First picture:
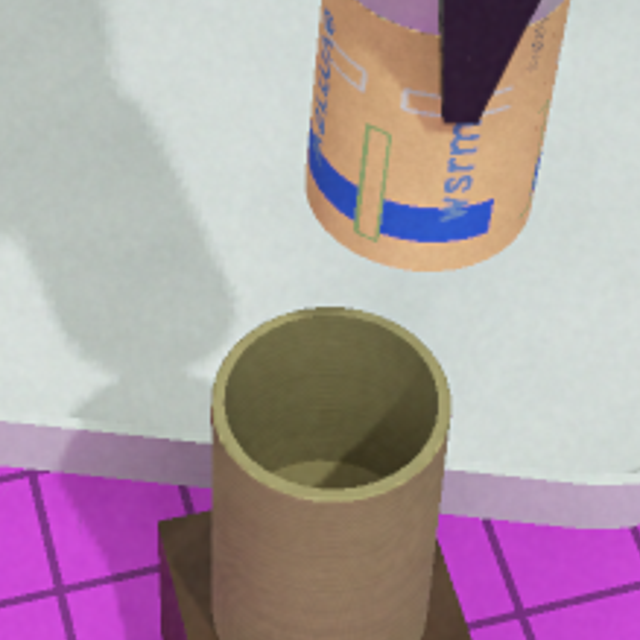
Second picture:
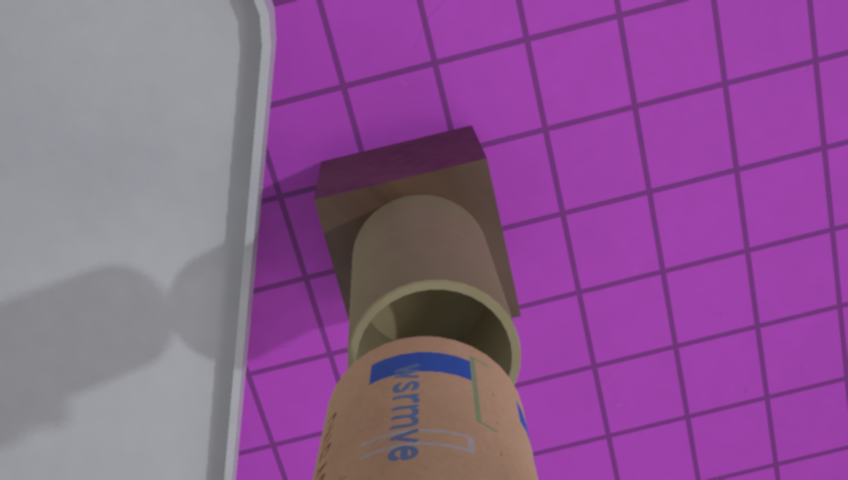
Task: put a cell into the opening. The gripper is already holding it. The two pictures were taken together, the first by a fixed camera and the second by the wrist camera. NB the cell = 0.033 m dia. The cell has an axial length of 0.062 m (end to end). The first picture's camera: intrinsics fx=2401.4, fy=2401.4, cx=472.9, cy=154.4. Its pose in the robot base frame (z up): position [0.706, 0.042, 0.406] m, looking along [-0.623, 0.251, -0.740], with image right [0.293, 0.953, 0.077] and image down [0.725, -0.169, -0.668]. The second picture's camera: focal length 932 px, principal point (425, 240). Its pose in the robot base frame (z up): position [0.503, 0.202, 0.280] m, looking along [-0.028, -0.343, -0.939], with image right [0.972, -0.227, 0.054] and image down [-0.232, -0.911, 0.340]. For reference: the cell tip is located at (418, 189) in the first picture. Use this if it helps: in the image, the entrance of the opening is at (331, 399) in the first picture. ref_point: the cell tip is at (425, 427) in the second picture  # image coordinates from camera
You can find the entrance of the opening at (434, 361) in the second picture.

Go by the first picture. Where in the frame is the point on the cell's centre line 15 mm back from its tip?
(429, 114)
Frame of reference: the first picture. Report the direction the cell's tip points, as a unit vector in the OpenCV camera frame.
[-0.11, 0.71, 0.70]
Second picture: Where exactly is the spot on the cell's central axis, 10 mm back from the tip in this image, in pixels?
(425, 458)
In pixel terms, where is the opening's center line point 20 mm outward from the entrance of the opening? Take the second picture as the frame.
(441, 408)
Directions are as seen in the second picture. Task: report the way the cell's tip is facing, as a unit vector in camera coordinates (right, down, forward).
[0.00, -0.30, 0.95]
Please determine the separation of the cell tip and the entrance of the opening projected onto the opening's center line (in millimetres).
45.0 mm
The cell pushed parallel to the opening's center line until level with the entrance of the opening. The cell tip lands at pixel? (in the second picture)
(413, 314)
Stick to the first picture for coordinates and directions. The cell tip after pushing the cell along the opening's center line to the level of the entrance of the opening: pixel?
(401, 375)
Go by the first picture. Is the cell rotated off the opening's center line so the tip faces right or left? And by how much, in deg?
Left, 2 degrees
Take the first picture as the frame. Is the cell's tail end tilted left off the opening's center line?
No
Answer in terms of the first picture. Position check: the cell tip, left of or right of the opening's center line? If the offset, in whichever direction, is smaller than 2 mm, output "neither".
Right
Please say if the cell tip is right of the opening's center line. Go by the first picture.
Yes
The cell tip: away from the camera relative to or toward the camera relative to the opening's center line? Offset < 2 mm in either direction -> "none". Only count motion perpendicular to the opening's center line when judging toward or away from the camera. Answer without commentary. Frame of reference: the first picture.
Away
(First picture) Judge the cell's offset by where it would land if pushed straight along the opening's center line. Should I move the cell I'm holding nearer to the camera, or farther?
I should move it nearer.
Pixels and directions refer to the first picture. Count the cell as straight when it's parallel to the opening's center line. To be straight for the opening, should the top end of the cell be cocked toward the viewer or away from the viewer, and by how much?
Toward the viewer, 3°
